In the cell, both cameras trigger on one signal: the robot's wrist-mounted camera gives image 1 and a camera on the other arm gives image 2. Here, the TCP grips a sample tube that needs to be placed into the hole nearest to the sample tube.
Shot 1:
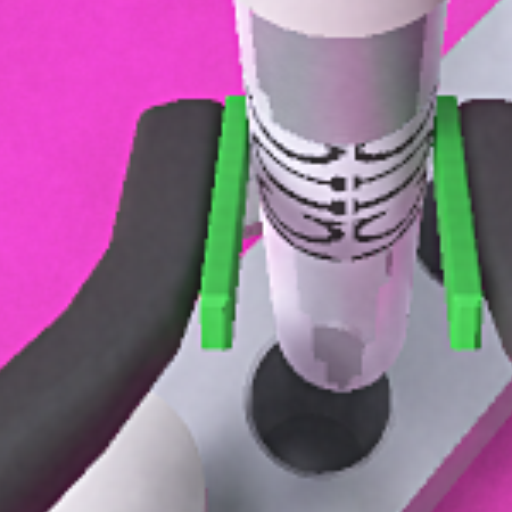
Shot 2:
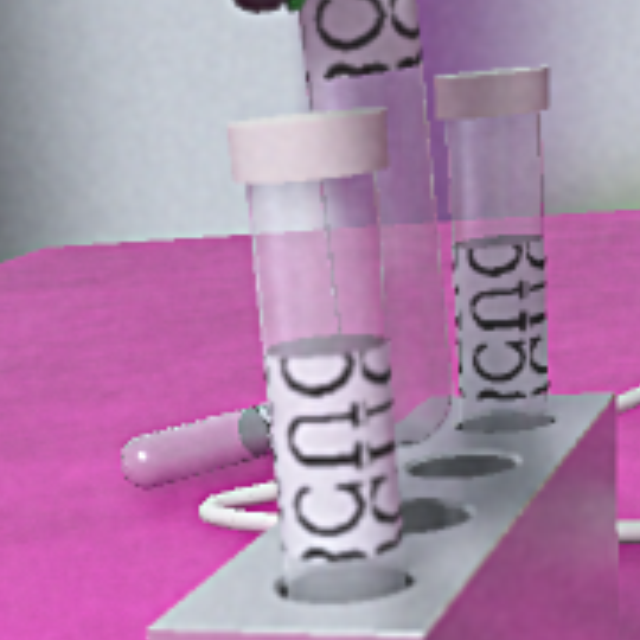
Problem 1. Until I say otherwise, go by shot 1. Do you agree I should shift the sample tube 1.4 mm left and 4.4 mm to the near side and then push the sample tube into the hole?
Not yet. Swing the sample tube's top 2.7° right, pivoting on its bottom. Then make that move, and guide it straight in.
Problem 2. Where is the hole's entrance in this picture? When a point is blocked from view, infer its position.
(320, 396)
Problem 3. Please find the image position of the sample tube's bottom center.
(341, 339)
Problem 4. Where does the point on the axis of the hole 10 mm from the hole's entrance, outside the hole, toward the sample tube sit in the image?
(324, 373)
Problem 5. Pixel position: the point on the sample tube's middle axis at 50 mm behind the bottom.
(341, 171)
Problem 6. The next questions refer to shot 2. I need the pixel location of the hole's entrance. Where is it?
(409, 516)
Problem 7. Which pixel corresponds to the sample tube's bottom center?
(405, 444)
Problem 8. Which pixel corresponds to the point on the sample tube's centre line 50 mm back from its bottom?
(362, 59)
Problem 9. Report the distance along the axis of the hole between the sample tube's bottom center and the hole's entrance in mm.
9.2 mm
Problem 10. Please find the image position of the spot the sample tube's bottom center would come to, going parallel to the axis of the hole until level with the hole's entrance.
(409, 507)
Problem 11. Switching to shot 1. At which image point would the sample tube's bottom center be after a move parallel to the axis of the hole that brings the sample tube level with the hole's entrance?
(337, 361)
